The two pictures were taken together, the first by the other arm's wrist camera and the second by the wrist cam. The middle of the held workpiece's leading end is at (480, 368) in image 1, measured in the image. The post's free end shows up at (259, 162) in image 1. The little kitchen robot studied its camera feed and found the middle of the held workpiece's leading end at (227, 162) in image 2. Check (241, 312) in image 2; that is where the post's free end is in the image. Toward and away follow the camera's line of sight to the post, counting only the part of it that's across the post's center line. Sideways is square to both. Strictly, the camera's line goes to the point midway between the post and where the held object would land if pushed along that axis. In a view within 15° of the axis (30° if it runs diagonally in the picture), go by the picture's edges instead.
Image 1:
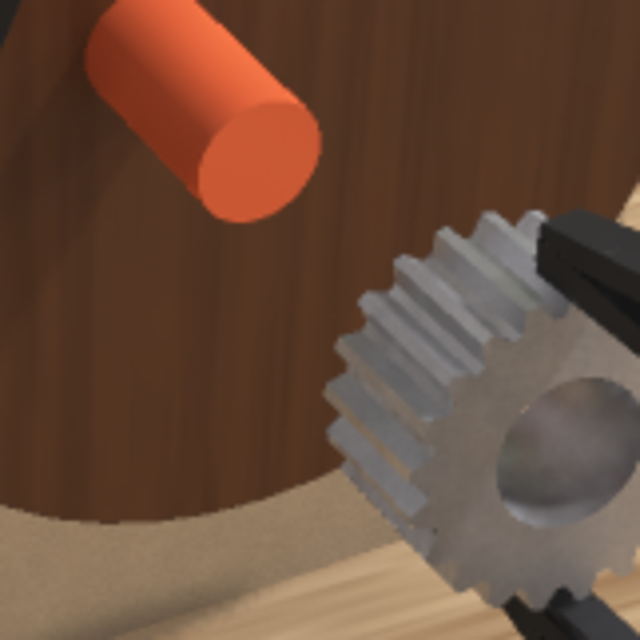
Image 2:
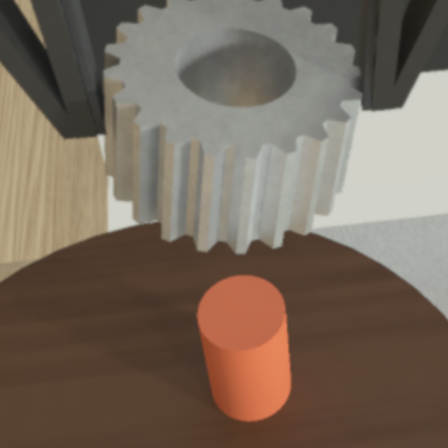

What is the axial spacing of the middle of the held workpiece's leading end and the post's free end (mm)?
39.1 mm

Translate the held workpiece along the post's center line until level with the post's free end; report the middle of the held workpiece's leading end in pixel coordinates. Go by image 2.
(247, 315)

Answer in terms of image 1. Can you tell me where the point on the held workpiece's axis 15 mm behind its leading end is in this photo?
(562, 445)

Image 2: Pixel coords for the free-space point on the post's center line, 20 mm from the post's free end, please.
(231, 240)

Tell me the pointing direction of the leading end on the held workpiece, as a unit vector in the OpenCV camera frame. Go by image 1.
[-0.38, -0.44, 0.81]

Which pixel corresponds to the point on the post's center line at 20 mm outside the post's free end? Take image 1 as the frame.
(363, 267)

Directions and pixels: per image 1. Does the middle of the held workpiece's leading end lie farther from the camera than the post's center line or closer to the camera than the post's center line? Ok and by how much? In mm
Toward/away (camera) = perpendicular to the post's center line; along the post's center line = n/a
Closer, 0.2 mm

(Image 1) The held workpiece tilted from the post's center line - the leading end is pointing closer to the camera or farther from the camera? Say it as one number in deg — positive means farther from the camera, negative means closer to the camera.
10

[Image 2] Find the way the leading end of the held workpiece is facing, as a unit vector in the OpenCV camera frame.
[-0.17, 0.70, 0.69]

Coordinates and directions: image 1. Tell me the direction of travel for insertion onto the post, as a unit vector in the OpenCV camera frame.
[-0.46, -0.55, 0.70]

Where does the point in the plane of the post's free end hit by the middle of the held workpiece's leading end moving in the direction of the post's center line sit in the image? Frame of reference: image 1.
(267, 153)
